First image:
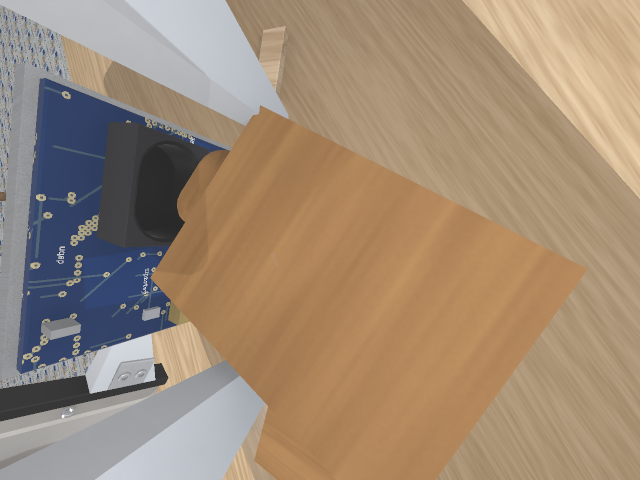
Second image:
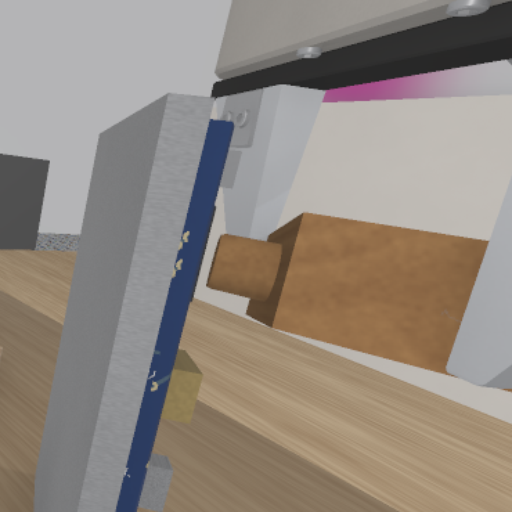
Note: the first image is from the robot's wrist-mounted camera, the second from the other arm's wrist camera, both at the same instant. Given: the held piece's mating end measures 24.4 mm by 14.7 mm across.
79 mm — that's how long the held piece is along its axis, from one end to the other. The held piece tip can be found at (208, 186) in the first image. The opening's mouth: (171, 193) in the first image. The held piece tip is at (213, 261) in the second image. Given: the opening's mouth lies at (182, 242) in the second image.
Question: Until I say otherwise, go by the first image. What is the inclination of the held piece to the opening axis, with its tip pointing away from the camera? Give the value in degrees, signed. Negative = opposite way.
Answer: -1
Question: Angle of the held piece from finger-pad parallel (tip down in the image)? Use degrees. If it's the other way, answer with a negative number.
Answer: -32
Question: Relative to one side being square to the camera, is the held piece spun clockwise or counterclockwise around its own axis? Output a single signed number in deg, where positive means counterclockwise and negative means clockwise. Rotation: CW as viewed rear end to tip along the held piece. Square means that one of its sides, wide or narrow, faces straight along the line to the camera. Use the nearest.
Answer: 8
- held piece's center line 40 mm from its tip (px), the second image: (409, 304)
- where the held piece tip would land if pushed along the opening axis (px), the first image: (186, 182)
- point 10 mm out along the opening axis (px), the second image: (223, 248)
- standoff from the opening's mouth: 10 mm
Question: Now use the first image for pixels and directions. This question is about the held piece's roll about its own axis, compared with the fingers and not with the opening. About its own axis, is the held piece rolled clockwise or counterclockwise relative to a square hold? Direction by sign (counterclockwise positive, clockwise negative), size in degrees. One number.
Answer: -12
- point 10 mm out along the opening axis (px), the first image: (194, 197)
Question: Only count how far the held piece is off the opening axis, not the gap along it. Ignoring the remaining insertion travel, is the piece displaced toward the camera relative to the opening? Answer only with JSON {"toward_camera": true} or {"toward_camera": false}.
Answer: {"toward_camera": false}
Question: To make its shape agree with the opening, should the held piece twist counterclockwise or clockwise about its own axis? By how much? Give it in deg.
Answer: counterclockwise, 12 deg
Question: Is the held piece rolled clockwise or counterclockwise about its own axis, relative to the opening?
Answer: clockwise
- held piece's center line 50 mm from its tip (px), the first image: (344, 287)
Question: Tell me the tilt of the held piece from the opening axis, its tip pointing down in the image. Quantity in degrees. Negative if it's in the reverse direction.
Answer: -20
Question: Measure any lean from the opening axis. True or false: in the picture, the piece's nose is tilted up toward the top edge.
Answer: True
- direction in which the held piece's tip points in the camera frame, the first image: [-0.77, -0.53, 0.37]
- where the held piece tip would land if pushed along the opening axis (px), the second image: (174, 255)
